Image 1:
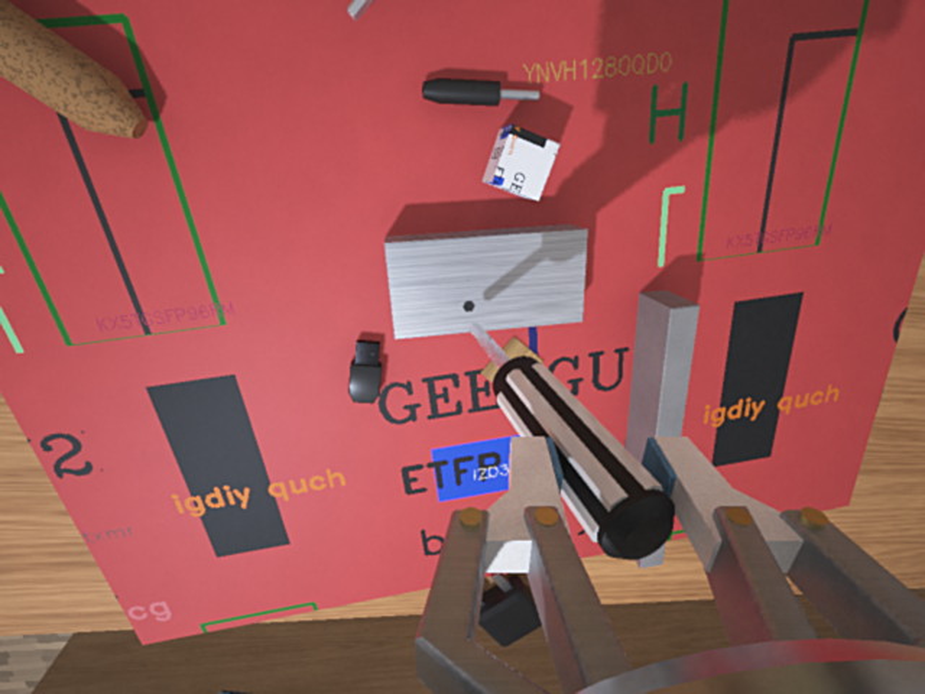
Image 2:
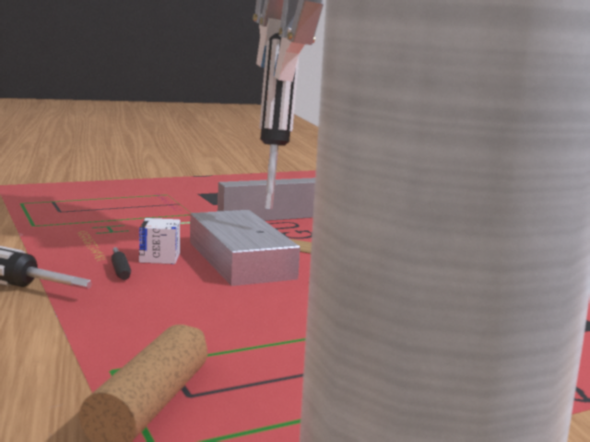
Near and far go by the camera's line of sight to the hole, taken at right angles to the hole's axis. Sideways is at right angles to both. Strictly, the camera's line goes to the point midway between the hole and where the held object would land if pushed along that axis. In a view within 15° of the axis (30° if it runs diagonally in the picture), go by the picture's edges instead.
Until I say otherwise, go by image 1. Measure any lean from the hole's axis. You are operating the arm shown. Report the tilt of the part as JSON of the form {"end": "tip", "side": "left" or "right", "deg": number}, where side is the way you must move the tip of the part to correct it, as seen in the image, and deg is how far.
{"end": "tip", "side": "right", "deg": 6}
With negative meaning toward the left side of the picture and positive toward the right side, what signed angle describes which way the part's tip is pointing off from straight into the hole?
-6°
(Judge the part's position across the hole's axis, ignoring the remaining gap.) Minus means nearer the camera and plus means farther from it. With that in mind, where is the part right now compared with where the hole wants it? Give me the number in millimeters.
+5 mm
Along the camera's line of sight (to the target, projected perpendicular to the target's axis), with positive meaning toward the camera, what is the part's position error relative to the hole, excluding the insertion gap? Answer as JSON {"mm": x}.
{"mm": -5}
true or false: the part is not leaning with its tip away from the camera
true
